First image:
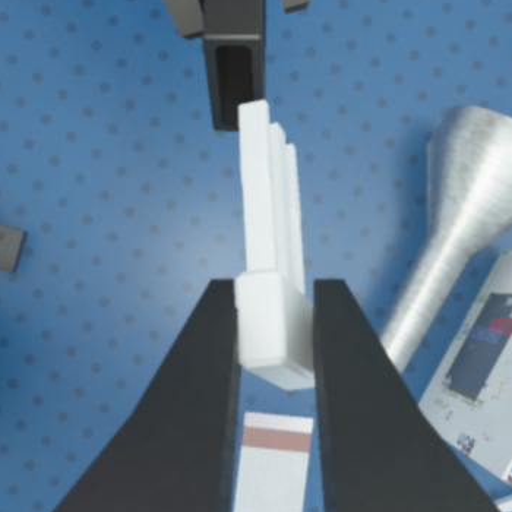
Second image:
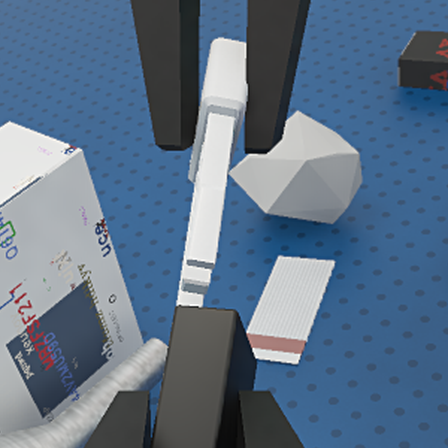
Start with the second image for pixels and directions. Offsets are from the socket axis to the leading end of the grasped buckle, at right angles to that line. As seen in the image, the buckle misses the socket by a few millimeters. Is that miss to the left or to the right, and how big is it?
To the left, 6 mm
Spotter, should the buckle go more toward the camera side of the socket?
Yes
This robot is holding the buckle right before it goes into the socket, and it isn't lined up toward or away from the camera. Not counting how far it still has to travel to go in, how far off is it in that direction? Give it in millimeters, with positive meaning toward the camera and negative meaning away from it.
-2 mm
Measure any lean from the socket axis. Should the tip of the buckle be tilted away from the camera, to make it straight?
Yes
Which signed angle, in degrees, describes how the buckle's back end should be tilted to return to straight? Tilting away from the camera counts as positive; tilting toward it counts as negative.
-8°
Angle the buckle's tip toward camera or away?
away
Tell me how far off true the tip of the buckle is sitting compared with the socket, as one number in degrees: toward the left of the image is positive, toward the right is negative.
-2°
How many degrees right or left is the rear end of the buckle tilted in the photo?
2° left.
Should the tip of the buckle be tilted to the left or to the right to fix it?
The tip should be tilted to the left.
